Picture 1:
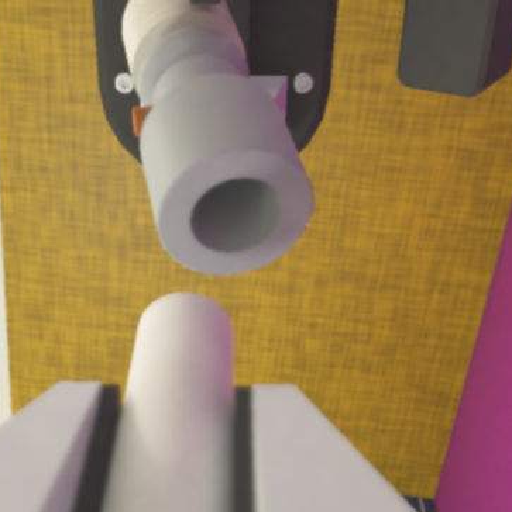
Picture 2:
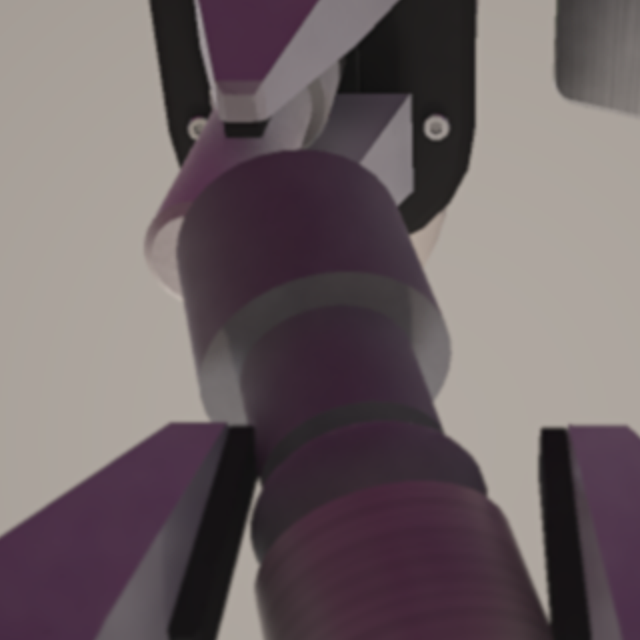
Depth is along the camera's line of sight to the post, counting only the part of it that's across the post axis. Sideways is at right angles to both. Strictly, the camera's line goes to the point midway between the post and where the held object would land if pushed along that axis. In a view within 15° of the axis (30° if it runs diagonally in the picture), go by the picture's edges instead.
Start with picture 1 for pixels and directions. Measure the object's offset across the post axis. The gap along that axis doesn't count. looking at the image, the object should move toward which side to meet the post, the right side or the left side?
the left side

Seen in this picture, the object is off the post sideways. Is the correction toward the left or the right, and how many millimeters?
Toward the left, 6.4 mm

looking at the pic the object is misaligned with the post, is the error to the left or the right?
to the right

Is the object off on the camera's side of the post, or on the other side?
the camera's side

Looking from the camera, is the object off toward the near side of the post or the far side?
Near side

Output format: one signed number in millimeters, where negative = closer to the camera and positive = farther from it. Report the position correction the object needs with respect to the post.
12.9

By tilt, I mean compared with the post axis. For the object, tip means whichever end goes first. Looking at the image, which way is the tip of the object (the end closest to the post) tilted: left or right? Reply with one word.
right

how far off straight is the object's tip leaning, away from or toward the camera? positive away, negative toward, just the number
+16°
